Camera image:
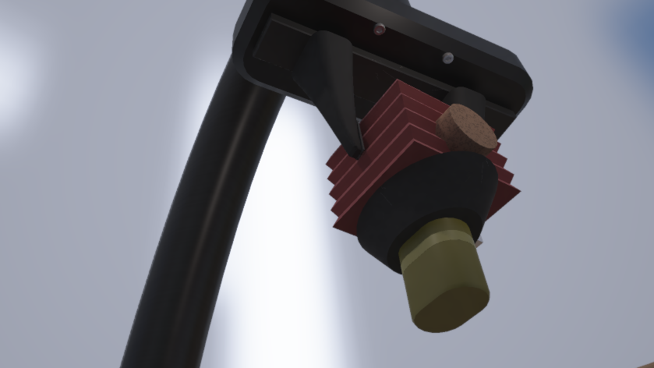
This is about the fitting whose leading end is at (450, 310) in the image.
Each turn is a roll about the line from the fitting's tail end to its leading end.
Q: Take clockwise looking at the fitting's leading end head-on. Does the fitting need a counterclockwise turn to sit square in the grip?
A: yes
